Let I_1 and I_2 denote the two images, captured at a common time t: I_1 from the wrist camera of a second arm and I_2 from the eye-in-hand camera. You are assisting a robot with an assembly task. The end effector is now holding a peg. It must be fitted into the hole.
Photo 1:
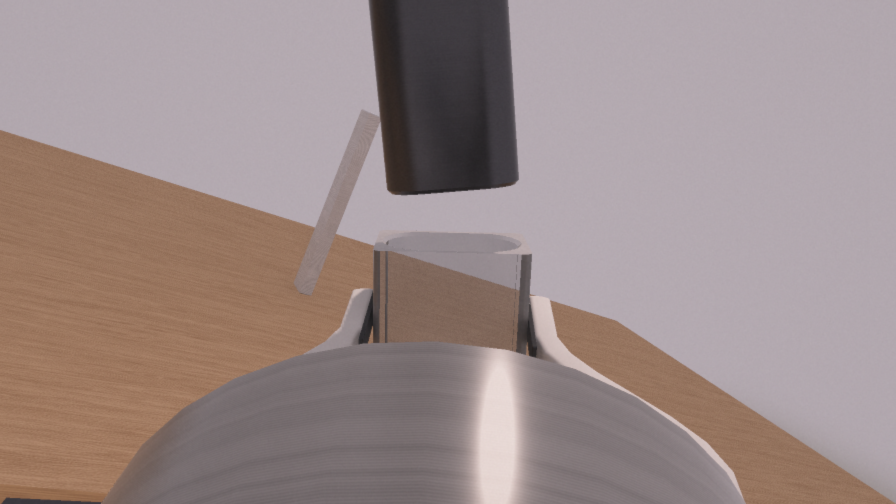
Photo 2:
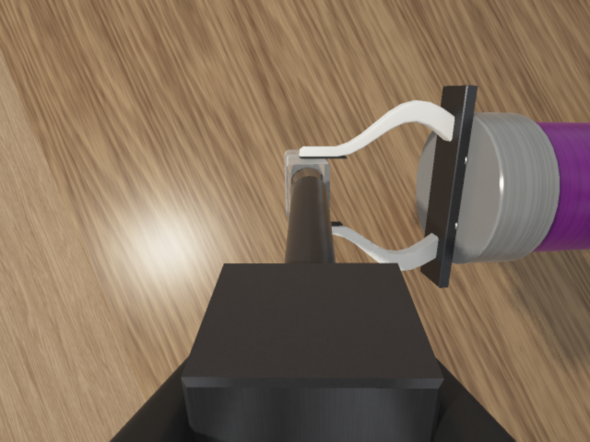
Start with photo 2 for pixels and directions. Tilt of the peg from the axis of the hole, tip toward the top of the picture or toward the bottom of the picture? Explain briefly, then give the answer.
Tip at (309, 206)
50 mm back along its center line: (310, 263)
If it were straight, that would be at (317, 248)
The difference has a component of 15.8 px toward the bottom of the picture
At about 2.88 px/mm, that's 15.8 / 2.88 = 5.5 mm
Its back end leans asin(5.5 / 50) = 6° that way, so its tip points toward the top of the picture
=> up

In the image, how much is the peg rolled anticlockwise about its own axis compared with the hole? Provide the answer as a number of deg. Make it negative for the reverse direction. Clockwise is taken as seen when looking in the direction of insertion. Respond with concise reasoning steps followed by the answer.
Across its tip, its midline runs from (294, 206) to (325, 206)
Matched to the hole, that would run from (294, 206) to (325, 206)
So it's rolled about 0°
=> 0

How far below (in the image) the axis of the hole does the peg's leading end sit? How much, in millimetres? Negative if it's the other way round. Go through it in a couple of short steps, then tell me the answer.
Tip at (309, 206), hole at (308, 199)
Gap along the axis ≈ 11.7 mm
Pushed straight in, it lands at (308, 199)
Its miss has a component of 0.2 px toward the bottom of the picture
Scale that way ≈ 2.1 px/mm
Offset = 0.2 / 2.1 = 0.1 mm
=> +0.1
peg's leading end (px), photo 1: (453, 188)
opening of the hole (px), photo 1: (452, 241)
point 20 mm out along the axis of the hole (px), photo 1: (455, 149)
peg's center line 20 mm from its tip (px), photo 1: (445, 92)
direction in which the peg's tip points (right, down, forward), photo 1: [0.08, 0.98, 0.20]
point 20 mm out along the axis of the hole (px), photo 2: (310, 211)
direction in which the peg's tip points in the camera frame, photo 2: [0.03, -0.40, 0.91]
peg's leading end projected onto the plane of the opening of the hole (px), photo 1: (451, 241)
